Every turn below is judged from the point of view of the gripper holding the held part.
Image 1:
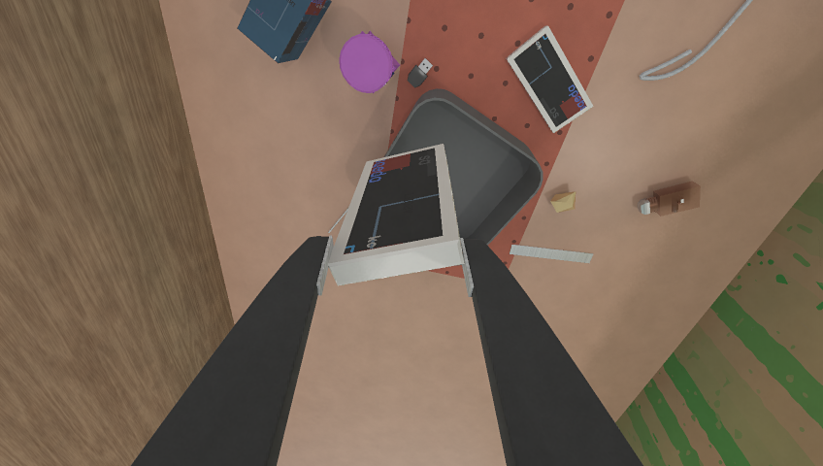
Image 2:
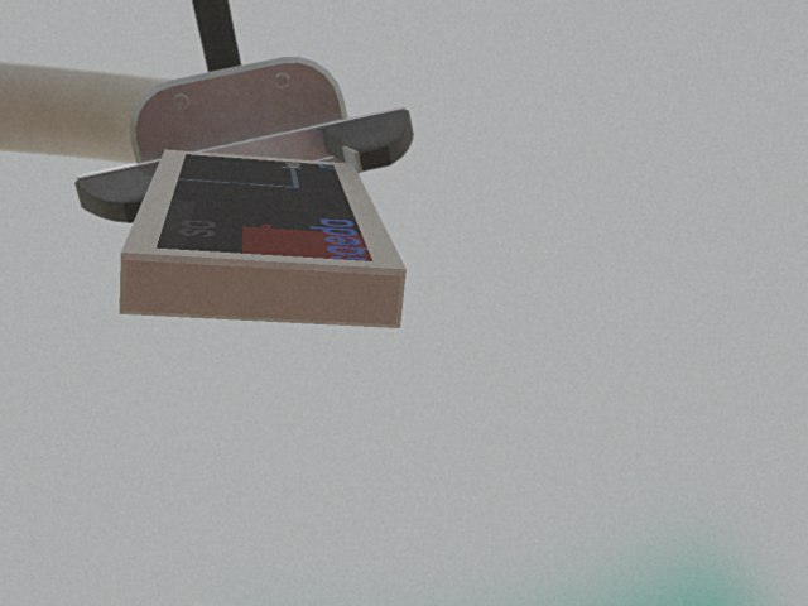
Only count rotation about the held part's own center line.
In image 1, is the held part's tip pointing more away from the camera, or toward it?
away
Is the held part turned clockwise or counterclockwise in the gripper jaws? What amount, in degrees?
16 degrees counterclockwise
